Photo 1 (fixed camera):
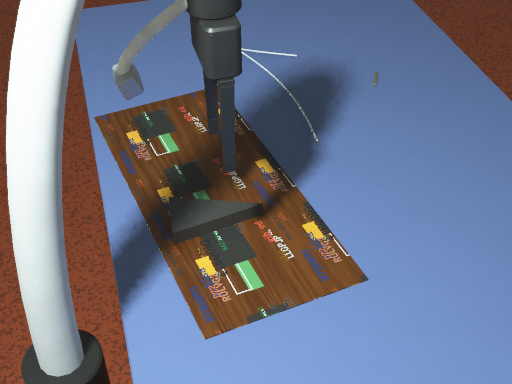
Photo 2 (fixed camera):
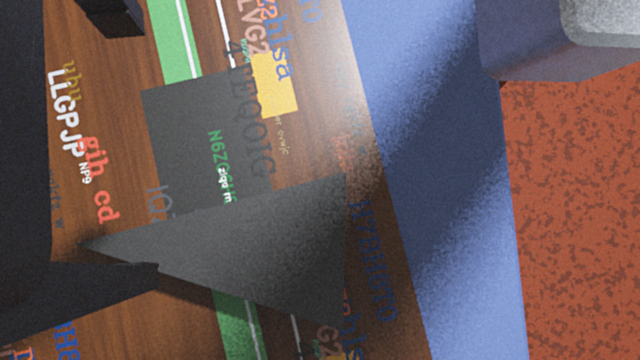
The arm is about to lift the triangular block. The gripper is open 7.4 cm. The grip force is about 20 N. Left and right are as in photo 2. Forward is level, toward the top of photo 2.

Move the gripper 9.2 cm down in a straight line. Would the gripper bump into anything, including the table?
No
